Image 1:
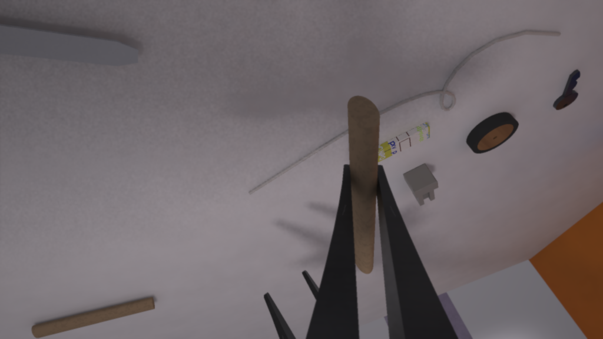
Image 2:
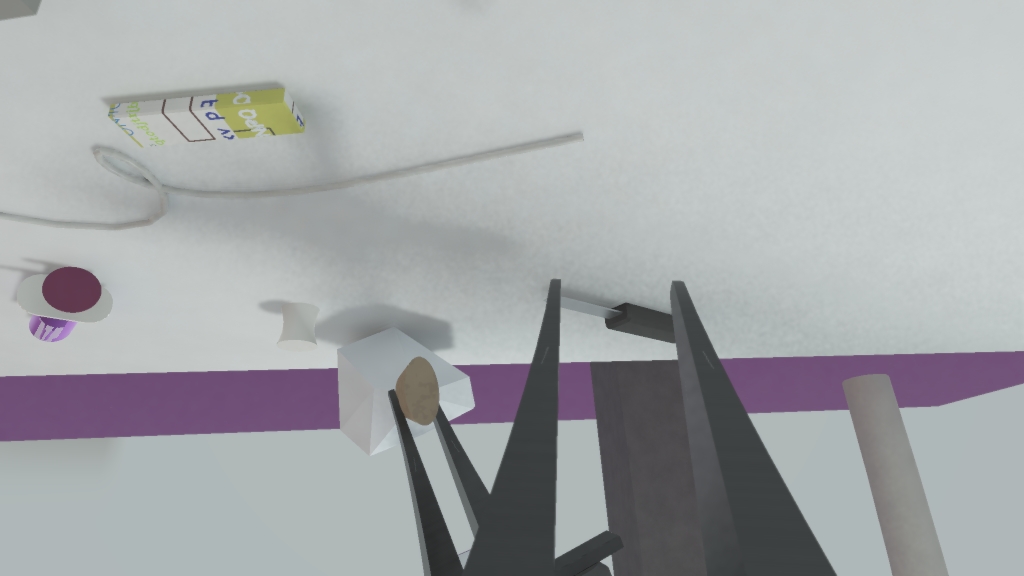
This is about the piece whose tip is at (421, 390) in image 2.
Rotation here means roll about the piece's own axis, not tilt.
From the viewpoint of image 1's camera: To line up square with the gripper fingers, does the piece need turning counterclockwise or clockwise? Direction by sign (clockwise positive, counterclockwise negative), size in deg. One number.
14
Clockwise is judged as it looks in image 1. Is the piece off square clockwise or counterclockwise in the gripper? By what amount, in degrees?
counterclockwise, 14°
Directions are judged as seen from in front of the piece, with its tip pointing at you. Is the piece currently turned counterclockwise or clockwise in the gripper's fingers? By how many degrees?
clockwise, 14°
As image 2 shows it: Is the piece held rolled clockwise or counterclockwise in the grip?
clockwise
